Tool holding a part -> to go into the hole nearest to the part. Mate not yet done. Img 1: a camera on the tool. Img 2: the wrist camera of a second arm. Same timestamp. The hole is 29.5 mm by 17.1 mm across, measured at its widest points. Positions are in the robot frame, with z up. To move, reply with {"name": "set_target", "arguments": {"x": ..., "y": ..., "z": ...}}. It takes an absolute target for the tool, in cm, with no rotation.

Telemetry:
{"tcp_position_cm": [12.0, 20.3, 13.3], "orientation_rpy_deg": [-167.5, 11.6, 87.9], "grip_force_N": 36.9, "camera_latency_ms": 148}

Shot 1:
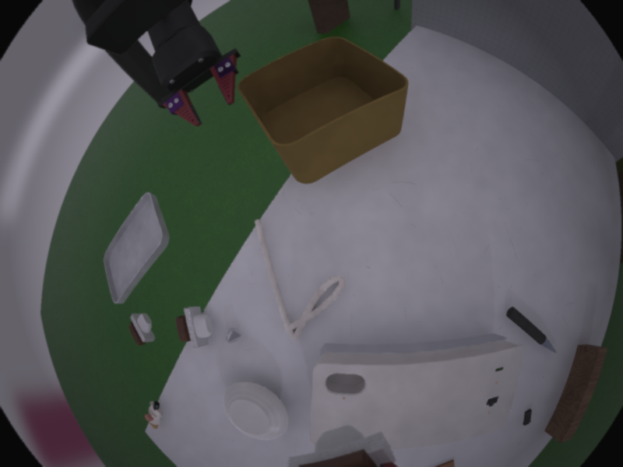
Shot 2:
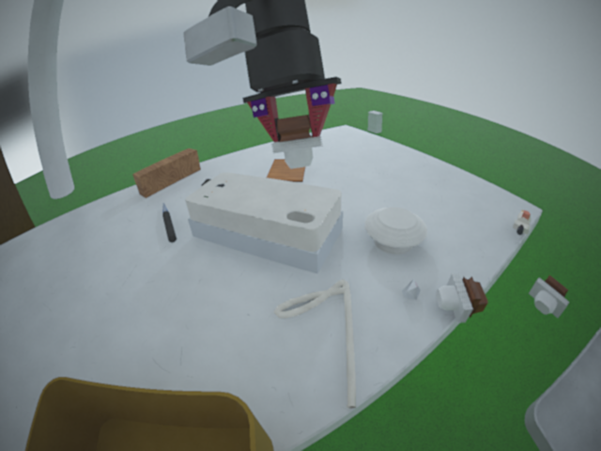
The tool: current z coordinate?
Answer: 13.3 cm

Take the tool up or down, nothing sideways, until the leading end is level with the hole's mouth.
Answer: {"name": "set_target", "arguments": {"x": 12.0, "y": 20.3, "z": 8.3}}

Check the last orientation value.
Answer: [-167.5, 11.6, 87.9]
